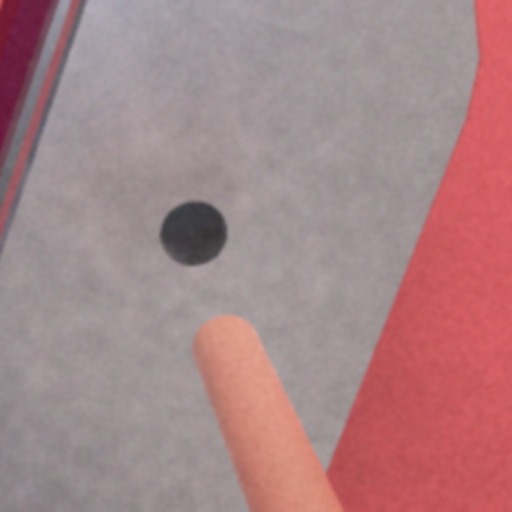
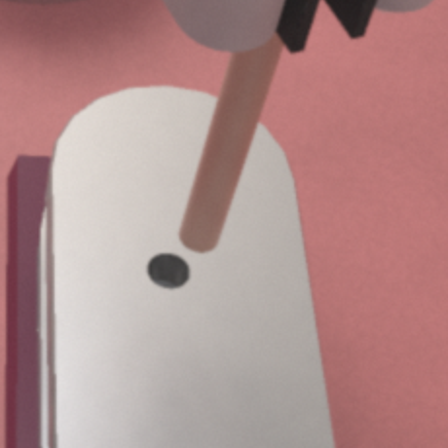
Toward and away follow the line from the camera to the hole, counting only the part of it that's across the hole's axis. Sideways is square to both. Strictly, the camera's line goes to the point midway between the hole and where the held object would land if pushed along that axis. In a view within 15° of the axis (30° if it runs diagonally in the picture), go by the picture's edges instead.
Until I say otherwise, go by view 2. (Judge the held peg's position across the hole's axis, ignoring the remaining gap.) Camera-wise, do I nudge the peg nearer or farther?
farther

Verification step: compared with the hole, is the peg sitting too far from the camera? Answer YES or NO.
NO

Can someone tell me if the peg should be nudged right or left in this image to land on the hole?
It should be nudged left.

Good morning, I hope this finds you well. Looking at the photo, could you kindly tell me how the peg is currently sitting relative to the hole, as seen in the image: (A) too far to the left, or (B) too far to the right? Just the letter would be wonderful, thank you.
B

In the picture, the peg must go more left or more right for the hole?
More left
